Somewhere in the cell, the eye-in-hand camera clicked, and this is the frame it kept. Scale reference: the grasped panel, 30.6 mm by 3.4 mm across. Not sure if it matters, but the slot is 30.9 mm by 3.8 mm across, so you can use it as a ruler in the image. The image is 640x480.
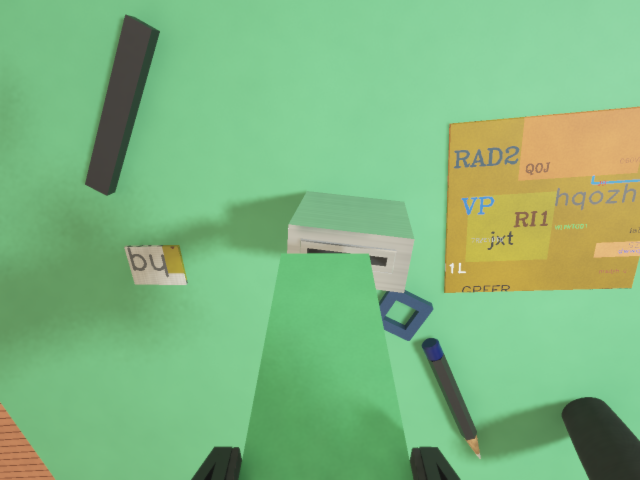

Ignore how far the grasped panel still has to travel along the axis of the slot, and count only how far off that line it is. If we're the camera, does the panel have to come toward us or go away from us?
away from us
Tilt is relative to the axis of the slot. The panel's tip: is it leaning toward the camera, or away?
toward
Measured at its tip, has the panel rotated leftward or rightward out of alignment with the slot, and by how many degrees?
Leftward, 7°
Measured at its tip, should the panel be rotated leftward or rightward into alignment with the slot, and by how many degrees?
Rightward, 7°
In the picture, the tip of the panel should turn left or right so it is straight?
right
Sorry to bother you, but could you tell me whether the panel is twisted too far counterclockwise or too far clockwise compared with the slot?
Counterclockwise
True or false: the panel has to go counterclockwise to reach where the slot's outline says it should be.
False.
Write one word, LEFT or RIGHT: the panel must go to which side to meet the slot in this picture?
RIGHT
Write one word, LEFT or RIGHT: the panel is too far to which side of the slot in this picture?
LEFT
